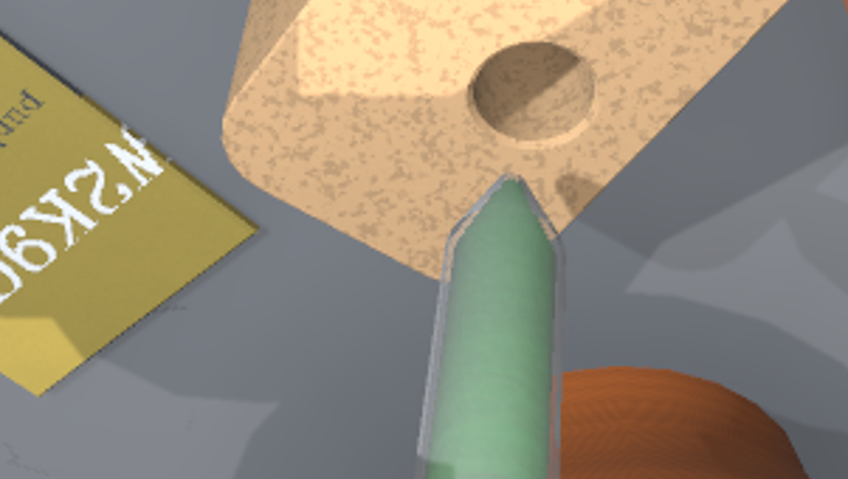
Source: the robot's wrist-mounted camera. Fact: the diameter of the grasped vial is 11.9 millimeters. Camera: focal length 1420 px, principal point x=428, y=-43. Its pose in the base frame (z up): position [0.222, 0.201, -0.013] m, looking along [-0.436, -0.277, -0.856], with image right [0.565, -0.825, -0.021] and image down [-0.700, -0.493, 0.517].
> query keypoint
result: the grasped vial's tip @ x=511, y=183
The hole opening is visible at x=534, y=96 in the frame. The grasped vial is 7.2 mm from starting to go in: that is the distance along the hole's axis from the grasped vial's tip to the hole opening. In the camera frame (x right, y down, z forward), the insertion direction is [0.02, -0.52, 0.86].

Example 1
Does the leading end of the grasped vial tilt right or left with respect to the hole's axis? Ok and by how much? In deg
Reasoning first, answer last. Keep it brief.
Leading end at x=511, y=183
30 mm back along its center line: x=492, y=405
If it were straight, that would be at x=521, y=408
The difference has a component of 28.3 px left
At about 11.48 px/mm, that's 28.3 / 11.48 = 2.5 mm
Its rear end leans asin(2.5 / 30) = 5° that way, so its leading end points right
Final answer: right, 5 degrees
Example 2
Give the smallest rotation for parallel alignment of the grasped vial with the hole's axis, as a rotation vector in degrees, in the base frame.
[4, 2, 0]
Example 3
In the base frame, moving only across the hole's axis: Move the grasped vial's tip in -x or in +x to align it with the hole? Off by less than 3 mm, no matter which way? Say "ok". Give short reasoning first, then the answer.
Move right ≈ 2.9 mm, along [0.63, -0.78, 0.00]
Move away from the camera ≈ -5.8 mm, along [-0.78, -0.63, 0.00]
x: 2.9 × 0.63 + -5.8 × -0.78 = 6.4 mm
Final answer: +x
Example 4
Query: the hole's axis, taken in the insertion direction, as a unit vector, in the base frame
[0.00, 0.00, -1.00]
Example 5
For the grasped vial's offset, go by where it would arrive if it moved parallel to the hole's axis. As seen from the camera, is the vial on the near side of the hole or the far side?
far
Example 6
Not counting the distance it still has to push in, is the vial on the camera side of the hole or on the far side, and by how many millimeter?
On the far side, 5.8 mm.
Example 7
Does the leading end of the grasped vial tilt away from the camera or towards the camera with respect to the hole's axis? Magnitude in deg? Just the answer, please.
away, 1 degree
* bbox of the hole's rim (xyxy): [473, 47, 594, 144]
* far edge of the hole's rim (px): x=536, y=144
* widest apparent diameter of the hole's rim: 121 px
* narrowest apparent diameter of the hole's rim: 97 px
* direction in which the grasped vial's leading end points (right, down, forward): [0.10, -0.51, 0.86]
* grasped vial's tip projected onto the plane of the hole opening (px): x=509, y=140
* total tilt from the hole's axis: 5 degrees
